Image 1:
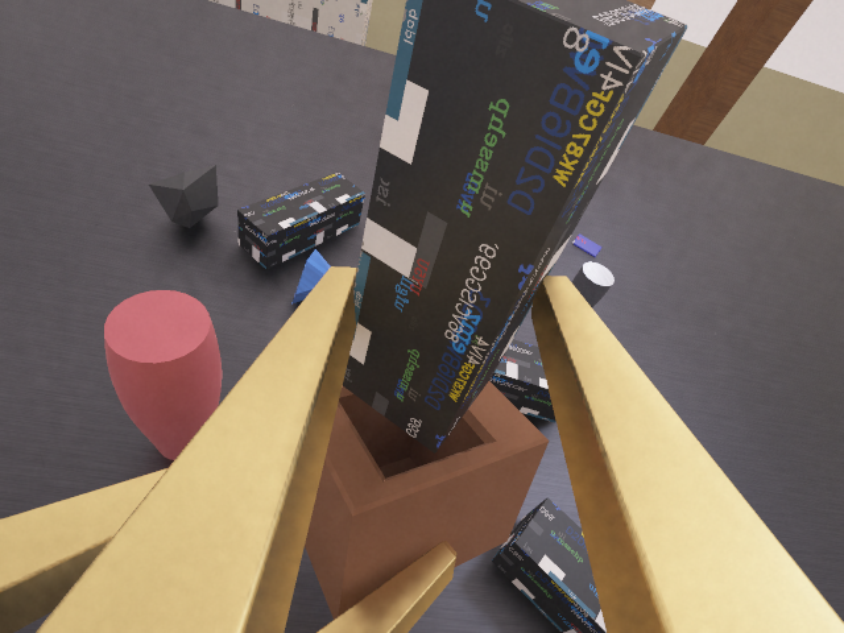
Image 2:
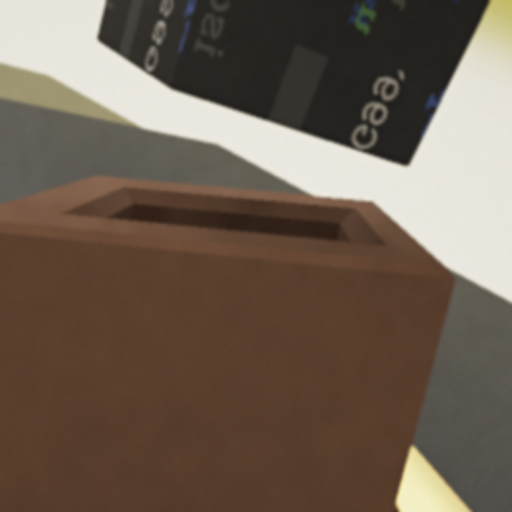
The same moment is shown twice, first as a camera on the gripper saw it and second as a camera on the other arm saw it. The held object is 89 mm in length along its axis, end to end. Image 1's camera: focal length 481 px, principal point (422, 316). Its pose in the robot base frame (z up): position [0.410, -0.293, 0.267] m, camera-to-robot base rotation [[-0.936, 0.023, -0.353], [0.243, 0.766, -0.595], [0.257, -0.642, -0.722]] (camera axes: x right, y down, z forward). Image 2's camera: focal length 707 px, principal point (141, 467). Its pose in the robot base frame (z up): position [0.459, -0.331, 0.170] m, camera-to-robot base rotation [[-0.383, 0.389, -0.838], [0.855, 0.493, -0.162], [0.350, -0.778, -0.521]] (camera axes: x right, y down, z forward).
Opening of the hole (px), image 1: (410, 415)
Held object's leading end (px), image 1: (417, 380)
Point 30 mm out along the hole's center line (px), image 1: (429, 324)
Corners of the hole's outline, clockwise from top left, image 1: (337, 392), (428, 371), (486, 438), (386, 472)
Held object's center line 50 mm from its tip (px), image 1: (475, 227)
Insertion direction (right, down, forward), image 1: [-0.17, 0.85, 0.51]
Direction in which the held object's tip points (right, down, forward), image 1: [-0.23, 0.68, 0.70]
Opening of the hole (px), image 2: (229, 210)
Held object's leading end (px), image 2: (242, 100)
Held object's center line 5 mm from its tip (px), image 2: (258, 54)
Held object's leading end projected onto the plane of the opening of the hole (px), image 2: (229, 210)
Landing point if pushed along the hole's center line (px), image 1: (410, 415)

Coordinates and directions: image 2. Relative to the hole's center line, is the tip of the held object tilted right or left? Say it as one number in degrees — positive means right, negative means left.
-14

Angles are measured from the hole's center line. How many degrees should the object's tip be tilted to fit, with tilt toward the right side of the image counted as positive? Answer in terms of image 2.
14°

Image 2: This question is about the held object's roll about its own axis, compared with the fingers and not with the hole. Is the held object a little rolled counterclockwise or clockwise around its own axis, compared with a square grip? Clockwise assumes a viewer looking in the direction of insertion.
Clockwise

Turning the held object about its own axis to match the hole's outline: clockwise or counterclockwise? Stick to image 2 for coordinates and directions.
Clockwise

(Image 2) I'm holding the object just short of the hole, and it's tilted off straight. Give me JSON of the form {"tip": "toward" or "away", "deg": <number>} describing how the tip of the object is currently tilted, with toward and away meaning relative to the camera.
{"tip": "away", "deg": 5}
